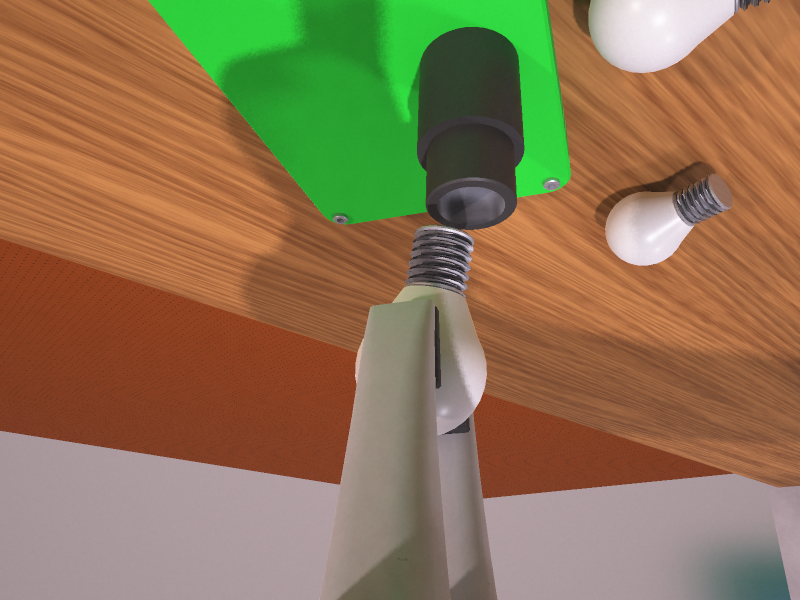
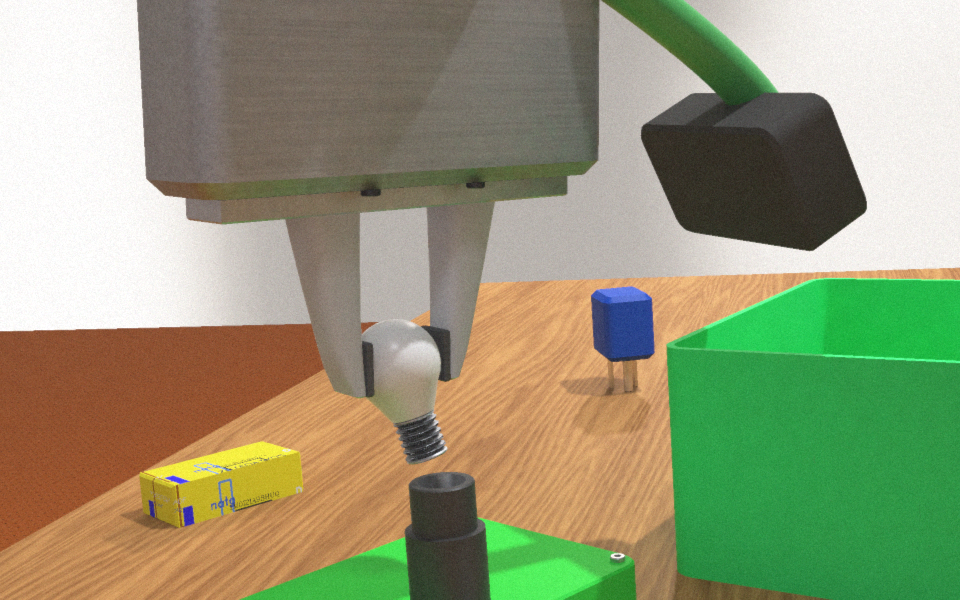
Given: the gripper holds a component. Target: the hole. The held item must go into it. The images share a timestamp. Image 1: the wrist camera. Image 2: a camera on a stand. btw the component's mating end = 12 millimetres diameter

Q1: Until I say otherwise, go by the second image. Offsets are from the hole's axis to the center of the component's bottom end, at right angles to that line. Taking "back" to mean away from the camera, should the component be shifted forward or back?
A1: forward
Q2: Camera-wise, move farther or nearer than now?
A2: Nearer
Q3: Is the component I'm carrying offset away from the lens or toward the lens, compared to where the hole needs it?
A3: It's offset away from the lens.
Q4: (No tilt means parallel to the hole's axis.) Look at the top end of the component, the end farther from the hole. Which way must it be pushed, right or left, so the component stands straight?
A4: Right
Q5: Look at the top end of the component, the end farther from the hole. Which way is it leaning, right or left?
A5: Left
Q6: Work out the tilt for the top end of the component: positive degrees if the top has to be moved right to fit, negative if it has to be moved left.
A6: +14.3°
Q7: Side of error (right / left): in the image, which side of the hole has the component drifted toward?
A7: Left
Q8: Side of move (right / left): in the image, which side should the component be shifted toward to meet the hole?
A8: Right
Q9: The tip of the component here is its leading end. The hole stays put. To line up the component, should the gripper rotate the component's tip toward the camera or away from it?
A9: Rotate the tip 3.5° away from the camera.
